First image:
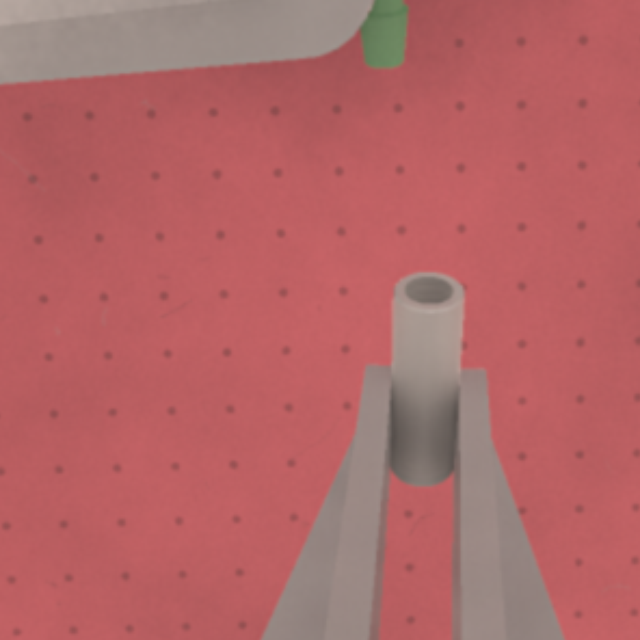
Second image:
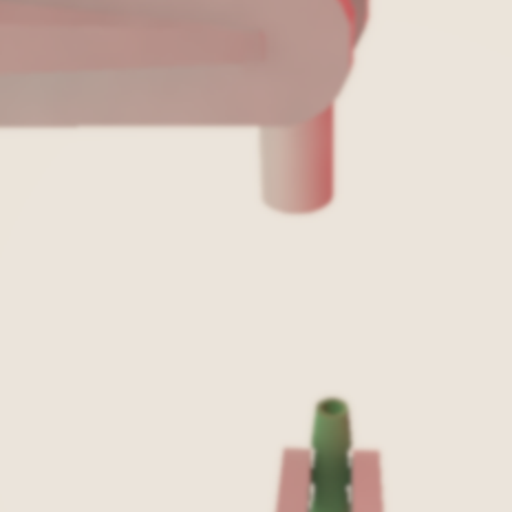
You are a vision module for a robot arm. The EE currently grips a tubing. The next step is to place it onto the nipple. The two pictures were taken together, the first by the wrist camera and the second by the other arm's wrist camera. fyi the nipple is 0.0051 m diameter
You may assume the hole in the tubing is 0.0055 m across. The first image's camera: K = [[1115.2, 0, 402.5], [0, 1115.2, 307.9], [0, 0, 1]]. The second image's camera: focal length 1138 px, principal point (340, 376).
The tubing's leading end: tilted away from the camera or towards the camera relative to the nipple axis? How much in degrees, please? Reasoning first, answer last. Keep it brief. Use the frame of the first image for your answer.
Leading end at (429, 290)
20 mm back along its center line: (423, 427)
If it were straight, that would be at (429, 427)
The difference has a component of 0.1 px away from the camera
At about 5.46 px/mm, that's 0.1 / 5.46 = 0.0 mm
Its back end leans asin(0.0 / 20) = 0° that way
So: 0°
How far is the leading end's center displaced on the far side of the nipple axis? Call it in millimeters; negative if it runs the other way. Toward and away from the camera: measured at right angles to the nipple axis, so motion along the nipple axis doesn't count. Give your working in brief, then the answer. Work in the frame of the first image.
The first image: leading end at (429, 290), nipple at (384, 60)
The second image: leading end at (297, 197), nipple at (332, 407)
Let g be the gap along the axis, d the offset away from the first image's camera, and s the offset to the right in the first image
s ≈ 4.3 mm
In the first image it looks 24.8 mm out along the axis: 0.93 g - 0.38 d + 0.01 s = 24.8
In the second image it looks -4.2 mm across the axis (right is positive): 0.98 d + 0.19 s = -4.2
Solving: g = 24.5 mm, d = -5.1 mm
So: -5.1
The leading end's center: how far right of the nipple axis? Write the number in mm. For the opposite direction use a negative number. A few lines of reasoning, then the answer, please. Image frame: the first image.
Leading end at (429, 290), nipple at (384, 60)
Gap along the axis ≈ 24.7 mm
Pushed straight on, it lands at (428, 80)
Its miss has a component of 43.5 px right
Scale that way ≈ 10.03 px/mm
Offset = 43.5 / 10.03 = 4.3 mm
So: +4.3
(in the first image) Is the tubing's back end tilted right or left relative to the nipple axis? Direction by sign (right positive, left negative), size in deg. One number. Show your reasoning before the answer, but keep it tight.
Leading end at (429, 290)
20 mm back along its center line: (423, 427)
If it were straight, that would be at (429, 427)
The difference has a component of 6.0 px left
At about 8.29 px/mm, that's 6.0 / 8.29 = 0.7 mm
Its back end leans asin(0.7 / 20) = 2° that way, so its leading end points right
So: -2
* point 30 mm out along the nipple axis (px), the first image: (391, 303)
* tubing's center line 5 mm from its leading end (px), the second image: (296, 155)
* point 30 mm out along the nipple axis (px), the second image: (336, 176)
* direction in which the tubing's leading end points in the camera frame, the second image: [-0.01, 0.77, 0.63]
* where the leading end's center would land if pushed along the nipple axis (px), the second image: (297, 379)
